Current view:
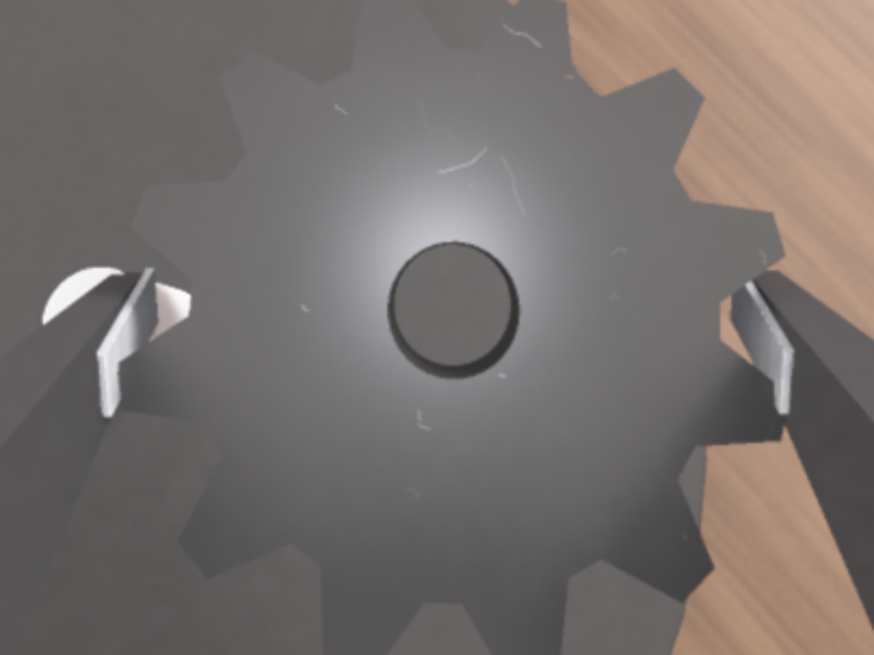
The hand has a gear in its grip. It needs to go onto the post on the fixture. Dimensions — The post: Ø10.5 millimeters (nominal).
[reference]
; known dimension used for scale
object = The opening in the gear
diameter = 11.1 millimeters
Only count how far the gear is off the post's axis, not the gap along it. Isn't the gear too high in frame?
Yes
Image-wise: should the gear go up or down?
Down
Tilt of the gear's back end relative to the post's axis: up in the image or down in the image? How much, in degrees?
down, 4°
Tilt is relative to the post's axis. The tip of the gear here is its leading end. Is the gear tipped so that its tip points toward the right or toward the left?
Its tip points toward the right.
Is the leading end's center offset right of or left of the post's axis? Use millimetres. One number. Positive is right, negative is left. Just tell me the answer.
35.2
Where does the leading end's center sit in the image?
(452, 303)
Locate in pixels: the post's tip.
(96, 321)
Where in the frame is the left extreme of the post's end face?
(42, 321)
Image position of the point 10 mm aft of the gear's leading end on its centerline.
(453, 307)
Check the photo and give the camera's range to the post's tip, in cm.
11.5 cm
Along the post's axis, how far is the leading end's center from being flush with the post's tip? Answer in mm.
Can't tell exactly when looking along the axis: about 1 to 13 mm. A side view would settle it.
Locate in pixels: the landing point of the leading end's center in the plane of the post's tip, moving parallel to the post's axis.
(447, 307)
